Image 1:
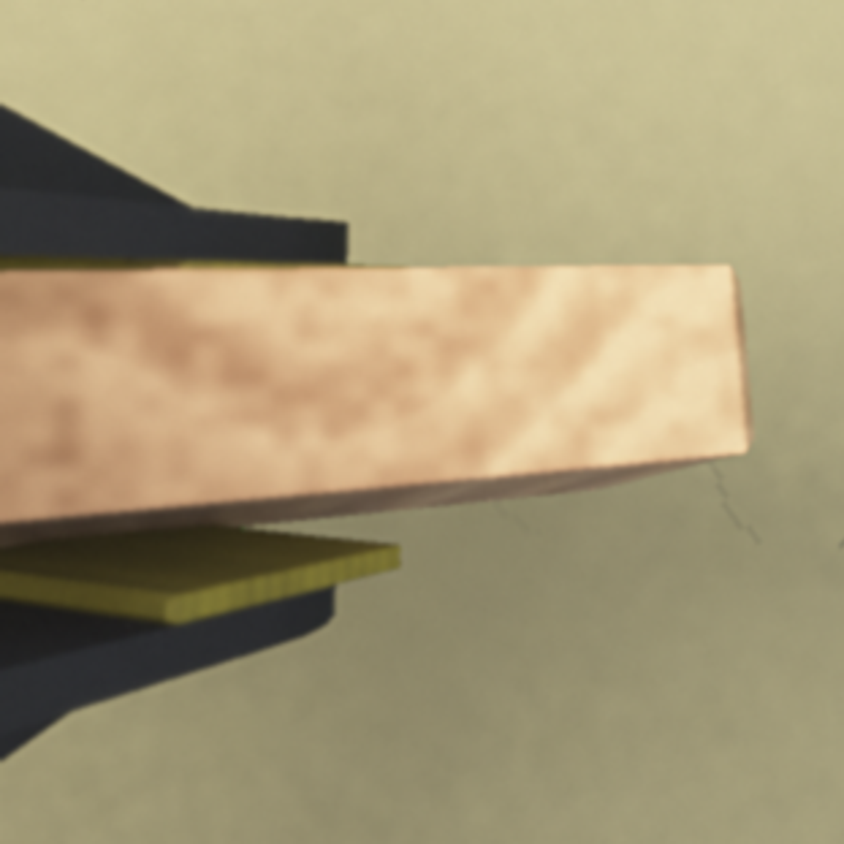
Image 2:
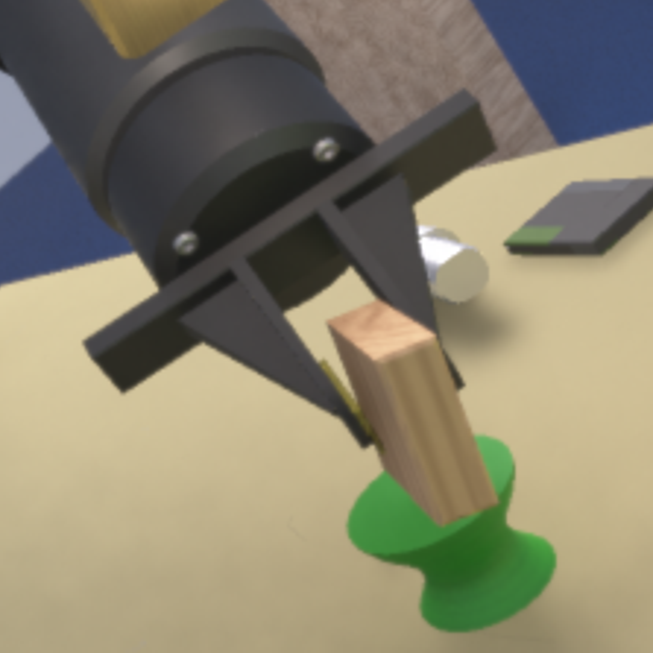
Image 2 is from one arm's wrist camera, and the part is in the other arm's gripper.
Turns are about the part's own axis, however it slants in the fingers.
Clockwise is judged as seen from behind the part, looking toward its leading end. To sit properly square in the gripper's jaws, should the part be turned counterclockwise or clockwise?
Clockwise
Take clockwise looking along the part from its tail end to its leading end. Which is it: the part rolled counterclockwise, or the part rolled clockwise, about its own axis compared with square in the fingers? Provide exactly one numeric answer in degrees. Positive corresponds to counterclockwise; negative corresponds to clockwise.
12
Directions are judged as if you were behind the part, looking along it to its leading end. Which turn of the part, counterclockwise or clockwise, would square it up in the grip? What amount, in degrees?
Clockwise, 12°
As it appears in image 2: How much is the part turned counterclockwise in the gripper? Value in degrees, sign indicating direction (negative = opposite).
-12
